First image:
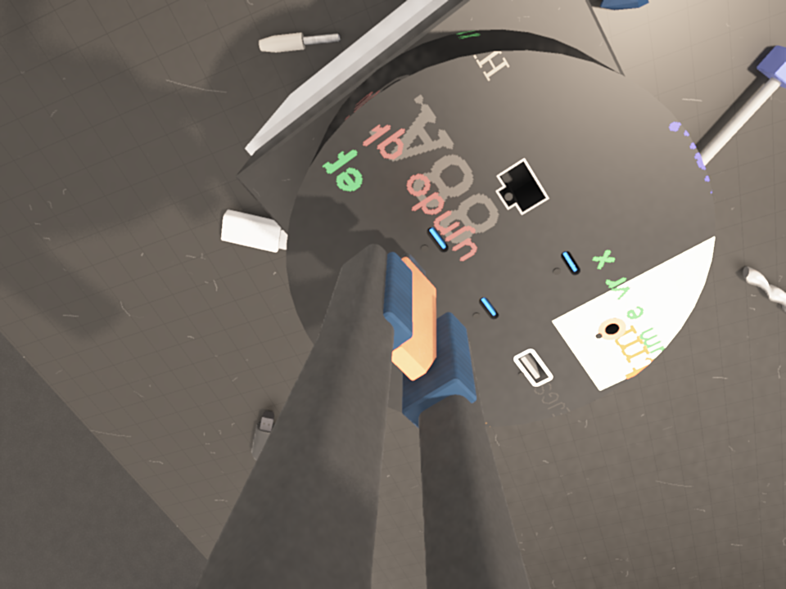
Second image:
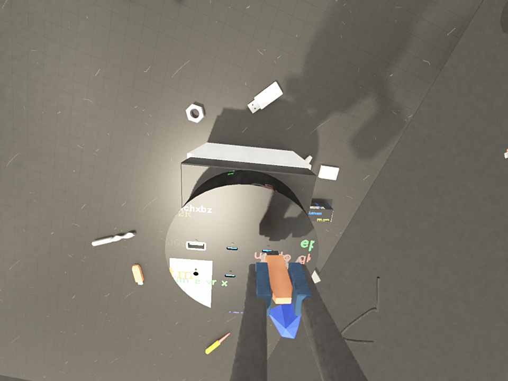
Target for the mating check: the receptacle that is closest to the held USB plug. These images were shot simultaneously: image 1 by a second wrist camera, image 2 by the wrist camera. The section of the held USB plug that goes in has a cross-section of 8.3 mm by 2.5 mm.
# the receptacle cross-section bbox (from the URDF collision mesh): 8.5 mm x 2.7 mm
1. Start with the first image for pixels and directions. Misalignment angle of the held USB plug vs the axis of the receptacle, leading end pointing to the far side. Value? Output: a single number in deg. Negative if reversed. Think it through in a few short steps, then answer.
Leading end at x=413, y=264
30 mm back along its center line: x=409, y=332
If it were straight, that would be at x=414, y=334
The difference has a component of 1.8 px to the near side
At about 3.93 px/mm, that's 1.8 / 3.93 = 0.5 mm
Its tail end leans asin(0.5 / 30) = 1° that way, so its leading end points to the far side
Answer: 1

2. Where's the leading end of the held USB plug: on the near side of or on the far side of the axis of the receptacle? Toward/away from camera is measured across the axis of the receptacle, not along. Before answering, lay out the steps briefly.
The first image: leading end at x=413, y=264, receptacle at x=437, y=240
The second image: leading end at x=272, y=252, receptacle at x=267, y=251
Let g be the gap along the axis, d the offset away from the first image's camera, and s the offset to the right in the first image
s ≈ -6.5 mm
In the first image it looks 5.6 mm out along the axis: 0.44 g + 0.9 d + 0.04 s = 5.6
In the second image it looks 0.9 mm out along the axis: 0.6 g - 0.56 d + 0.57 s = 0.9
Solving: g = 9.4 mm, d = 1.9 mm
Answer: far side

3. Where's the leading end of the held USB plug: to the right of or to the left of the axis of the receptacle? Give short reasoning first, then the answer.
Leading end at x=413, y=264, receptacle at x=437, y=240
Gap along the axis ≈ 9.6 mm
Pushed straight in, it lands at x=413, y=247
Its miss has a component of 24.5 px left
Scale that way ≈ 3.76 px/mm
Offset = 24.5 / 3.76 = 6.5 mm
Answer: left

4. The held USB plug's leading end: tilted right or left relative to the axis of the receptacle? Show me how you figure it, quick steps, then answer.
Leading end at x=413, y=264
30 mm back along its center line: x=409, y=332
If it were straight, that would be at x=414, y=334
The difference has a component of 5.5 px left
At about 4.83 px/mm, that's 5.5 / 4.83 = 1.1 mm
Its tail end leans asin(1.1 / 30) = 2° that way, so its leading end points right
Answer: right

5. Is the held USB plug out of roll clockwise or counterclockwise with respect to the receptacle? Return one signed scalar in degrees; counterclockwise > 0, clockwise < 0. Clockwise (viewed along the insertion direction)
4

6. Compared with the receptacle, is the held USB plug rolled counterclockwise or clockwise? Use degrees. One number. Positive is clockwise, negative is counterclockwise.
-4
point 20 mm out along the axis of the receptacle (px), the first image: x=441, y=277
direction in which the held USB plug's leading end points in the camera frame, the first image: [0.07, -0.51, 0.86]
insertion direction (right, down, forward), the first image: [0.03, -0.52, 0.85]
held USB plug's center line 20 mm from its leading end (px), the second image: x=276, y=272
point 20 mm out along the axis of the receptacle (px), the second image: x=269, y=270
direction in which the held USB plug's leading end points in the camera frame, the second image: [-0.05, -0.32, 0.95]
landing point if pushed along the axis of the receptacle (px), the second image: x=271, y=244

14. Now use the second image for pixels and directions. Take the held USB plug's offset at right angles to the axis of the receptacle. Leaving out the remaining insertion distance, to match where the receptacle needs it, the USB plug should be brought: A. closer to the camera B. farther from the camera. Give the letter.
B

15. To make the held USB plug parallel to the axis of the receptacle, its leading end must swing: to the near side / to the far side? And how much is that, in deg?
1 deg to the near side
